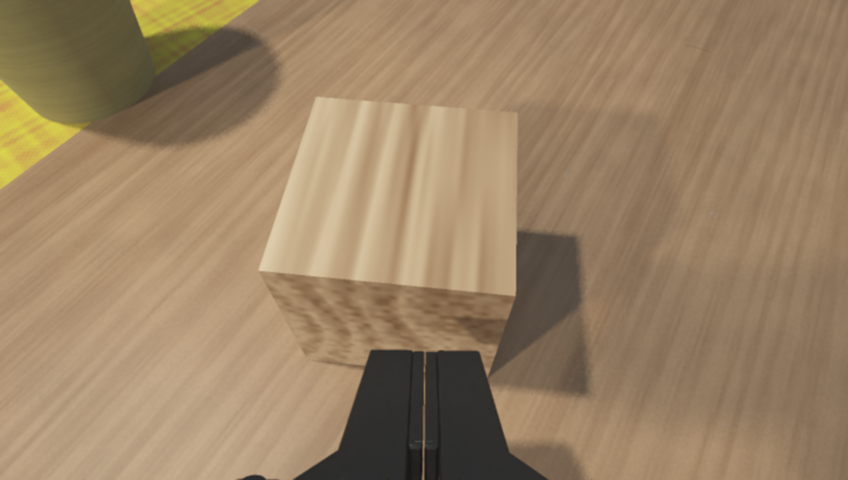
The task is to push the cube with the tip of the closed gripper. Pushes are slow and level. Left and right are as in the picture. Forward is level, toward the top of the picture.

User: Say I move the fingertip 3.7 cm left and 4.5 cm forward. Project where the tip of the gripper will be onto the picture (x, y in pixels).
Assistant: (279, 201)

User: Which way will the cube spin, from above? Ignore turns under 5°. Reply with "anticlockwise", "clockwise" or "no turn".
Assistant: clockwise
